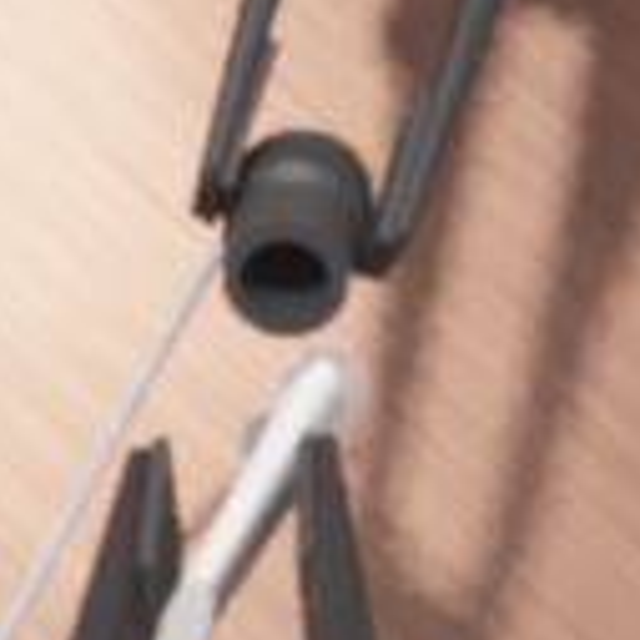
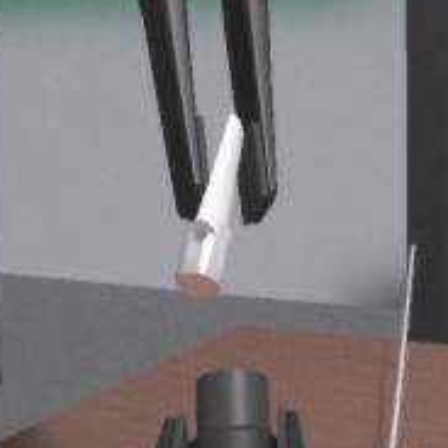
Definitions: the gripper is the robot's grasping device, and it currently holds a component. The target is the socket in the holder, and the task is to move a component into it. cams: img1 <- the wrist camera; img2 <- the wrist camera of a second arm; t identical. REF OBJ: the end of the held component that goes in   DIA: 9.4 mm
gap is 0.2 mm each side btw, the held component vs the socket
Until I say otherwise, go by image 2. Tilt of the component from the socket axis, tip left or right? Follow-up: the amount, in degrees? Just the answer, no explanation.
12.3 deg left

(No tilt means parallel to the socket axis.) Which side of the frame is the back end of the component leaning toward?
Right

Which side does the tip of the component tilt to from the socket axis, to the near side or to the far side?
Near side
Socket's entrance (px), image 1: (284, 281)
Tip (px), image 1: (329, 385)
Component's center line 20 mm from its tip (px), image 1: (264, 495)
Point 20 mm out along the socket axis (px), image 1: (266, 374)
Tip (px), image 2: (197, 285)
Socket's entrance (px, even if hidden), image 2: (232, 382)
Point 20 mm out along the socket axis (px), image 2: (228, 288)
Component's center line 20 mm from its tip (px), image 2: (216, 205)
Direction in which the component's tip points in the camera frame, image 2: [-0.14, 0.81, -0.57]
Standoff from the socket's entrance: 20.5 mm
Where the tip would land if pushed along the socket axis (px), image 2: (199, 381)
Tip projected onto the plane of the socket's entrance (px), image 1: (343, 289)
